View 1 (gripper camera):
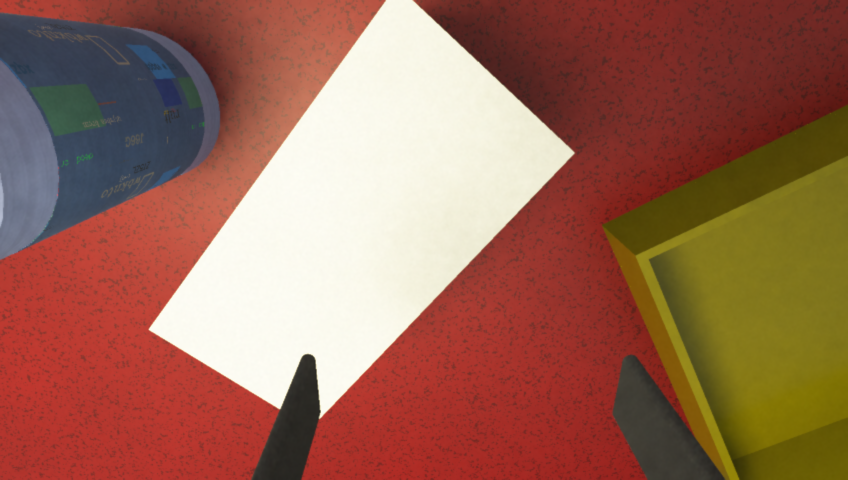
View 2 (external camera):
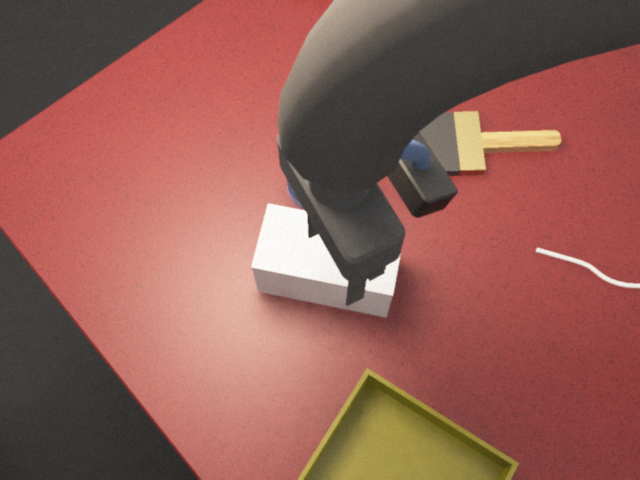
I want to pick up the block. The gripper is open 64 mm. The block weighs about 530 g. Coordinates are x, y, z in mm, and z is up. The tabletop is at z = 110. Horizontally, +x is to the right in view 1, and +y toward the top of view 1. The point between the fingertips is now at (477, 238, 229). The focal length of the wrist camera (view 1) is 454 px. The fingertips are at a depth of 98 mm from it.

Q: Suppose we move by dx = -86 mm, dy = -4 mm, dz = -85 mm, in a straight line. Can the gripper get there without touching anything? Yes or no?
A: No
